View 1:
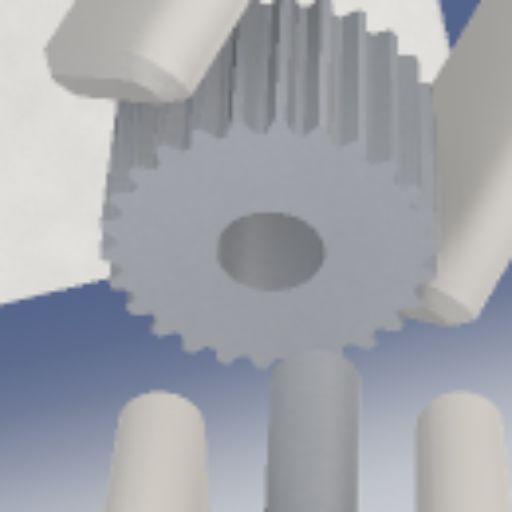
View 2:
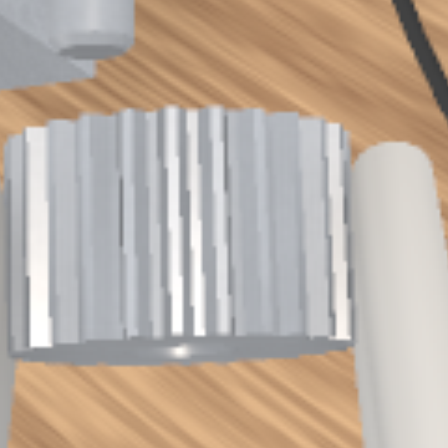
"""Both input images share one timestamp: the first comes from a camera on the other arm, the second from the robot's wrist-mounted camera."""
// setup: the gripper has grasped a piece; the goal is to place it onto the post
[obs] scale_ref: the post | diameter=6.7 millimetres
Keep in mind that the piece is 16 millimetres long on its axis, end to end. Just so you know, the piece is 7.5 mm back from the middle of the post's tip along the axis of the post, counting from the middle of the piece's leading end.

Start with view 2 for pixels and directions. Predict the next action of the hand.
Shift the piece 6.3 mm to the left and 1.5 mm further from the camera. Then guide it straight on.
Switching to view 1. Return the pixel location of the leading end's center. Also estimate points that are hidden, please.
(270, 252)
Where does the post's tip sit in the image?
(315, 373)
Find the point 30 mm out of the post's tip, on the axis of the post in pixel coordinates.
(322, 118)
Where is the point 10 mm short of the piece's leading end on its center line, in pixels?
(274, 165)
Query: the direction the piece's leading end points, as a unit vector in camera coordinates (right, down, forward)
[0.00, 0.73, -0.69]
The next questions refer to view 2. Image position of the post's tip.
(91, 52)
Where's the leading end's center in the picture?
(176, 142)
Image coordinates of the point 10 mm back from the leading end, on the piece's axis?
(180, 275)
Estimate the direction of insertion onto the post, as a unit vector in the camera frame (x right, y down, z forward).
[-0.04, -0.98, 0.22]
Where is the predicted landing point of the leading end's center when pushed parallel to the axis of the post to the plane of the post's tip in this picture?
(173, 45)
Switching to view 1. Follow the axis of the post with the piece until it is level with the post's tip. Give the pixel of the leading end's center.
(266, 322)
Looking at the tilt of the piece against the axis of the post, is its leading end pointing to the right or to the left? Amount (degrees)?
0°
